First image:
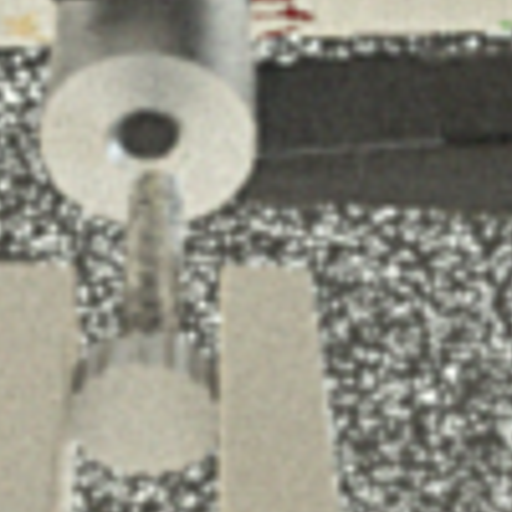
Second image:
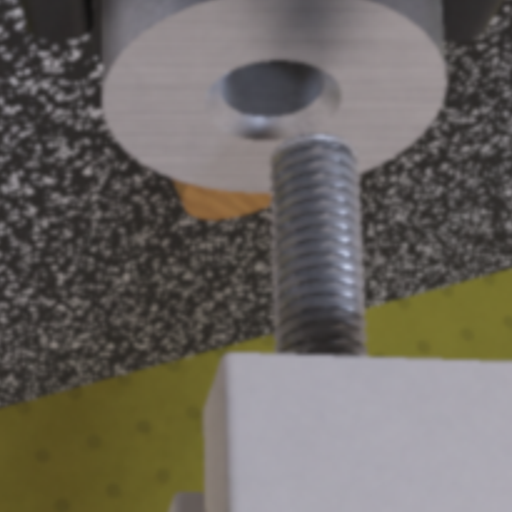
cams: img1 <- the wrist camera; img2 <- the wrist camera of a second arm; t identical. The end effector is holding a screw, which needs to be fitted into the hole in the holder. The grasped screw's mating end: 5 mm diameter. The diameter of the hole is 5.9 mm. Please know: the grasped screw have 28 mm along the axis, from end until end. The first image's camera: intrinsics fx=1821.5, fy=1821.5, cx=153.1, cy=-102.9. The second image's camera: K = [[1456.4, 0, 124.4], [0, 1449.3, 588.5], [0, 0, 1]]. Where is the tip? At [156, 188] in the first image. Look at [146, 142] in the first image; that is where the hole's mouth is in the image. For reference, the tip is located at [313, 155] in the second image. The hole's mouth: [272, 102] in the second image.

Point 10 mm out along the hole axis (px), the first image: [142, 214]
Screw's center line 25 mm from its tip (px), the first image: [146, 395]
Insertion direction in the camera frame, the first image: [0.03, -0.51, 0.86]
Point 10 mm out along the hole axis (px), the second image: [277, 258]
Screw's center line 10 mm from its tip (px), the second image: [319, 318]
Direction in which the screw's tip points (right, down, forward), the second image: [0.00, -0.96, 0.27]
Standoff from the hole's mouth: 4.0 mm
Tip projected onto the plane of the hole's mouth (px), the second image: [310, 93]
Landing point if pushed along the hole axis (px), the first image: [157, 160]
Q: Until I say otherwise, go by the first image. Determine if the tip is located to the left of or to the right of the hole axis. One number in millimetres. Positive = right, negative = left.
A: 1.1
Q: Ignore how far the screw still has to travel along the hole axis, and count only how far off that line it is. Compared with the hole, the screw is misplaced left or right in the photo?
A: Right
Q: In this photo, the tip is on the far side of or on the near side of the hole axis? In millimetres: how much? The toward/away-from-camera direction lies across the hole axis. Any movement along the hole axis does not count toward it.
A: Far side, 2.0 mm
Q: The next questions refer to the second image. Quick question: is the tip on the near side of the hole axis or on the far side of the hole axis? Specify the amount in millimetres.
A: Near side, 0.5 mm
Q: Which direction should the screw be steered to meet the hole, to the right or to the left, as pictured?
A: It should be steered to the left.
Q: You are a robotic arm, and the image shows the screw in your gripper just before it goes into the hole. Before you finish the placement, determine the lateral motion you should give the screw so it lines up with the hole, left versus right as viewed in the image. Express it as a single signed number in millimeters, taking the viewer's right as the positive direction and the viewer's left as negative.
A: -2.2 mm
